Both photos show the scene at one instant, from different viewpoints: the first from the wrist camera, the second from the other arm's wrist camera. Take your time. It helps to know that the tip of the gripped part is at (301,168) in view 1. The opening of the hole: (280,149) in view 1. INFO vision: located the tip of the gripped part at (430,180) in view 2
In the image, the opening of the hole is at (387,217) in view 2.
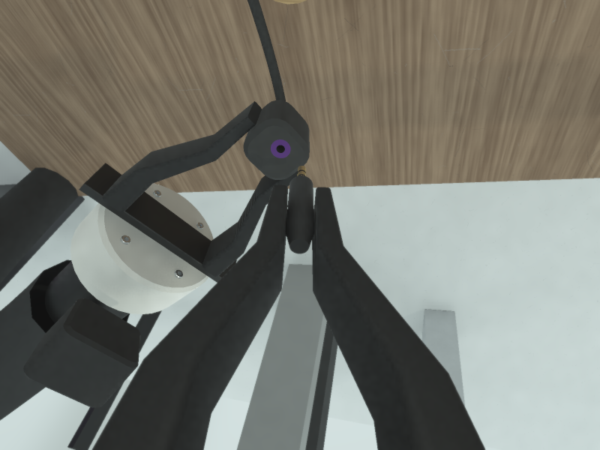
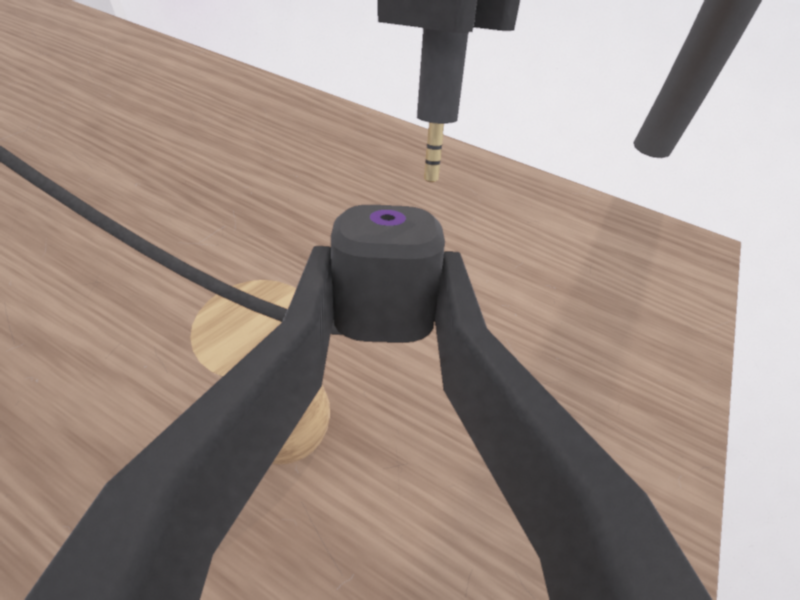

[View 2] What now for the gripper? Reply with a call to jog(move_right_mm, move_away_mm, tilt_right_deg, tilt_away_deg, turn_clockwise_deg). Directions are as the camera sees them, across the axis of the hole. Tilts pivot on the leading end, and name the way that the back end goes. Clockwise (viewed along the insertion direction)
jog(-9.6, -4.3, 0, 0, 0)
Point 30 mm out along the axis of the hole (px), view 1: (275,185)
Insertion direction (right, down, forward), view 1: [0.02, -0.61, 0.79]
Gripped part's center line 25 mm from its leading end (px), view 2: (442,61)
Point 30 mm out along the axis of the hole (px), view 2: (394,80)
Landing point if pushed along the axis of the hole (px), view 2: (427,212)
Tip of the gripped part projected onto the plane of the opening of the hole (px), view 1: (302,159)

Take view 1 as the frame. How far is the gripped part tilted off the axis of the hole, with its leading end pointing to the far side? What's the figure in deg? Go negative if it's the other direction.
0

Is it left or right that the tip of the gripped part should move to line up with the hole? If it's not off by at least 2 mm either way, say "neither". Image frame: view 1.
Left

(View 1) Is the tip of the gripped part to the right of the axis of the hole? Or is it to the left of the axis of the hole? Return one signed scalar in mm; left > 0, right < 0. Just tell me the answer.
-9.8
